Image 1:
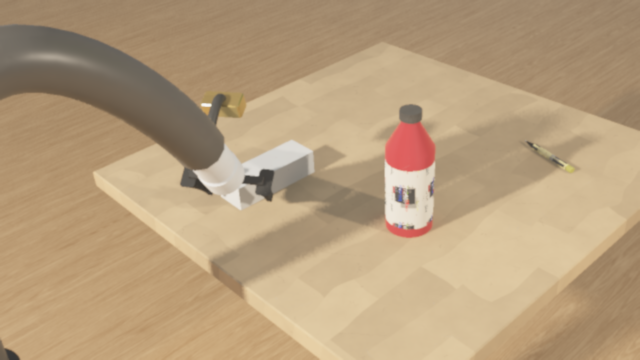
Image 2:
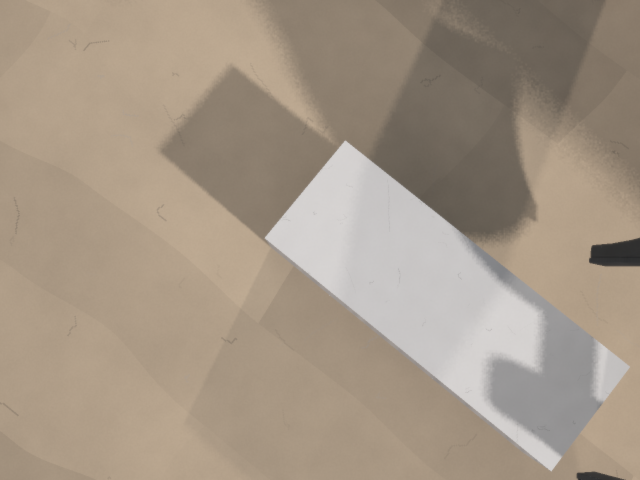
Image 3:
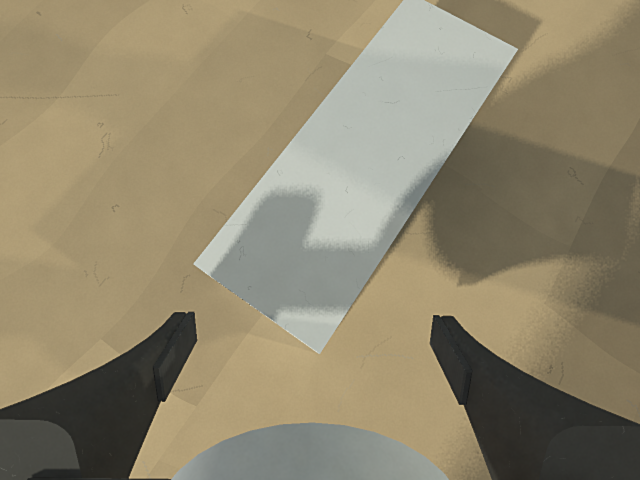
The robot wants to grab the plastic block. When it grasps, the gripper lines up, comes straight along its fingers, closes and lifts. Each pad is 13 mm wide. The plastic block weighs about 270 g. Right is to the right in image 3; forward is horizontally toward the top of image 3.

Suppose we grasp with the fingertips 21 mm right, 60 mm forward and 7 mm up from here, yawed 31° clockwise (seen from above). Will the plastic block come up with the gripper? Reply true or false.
true
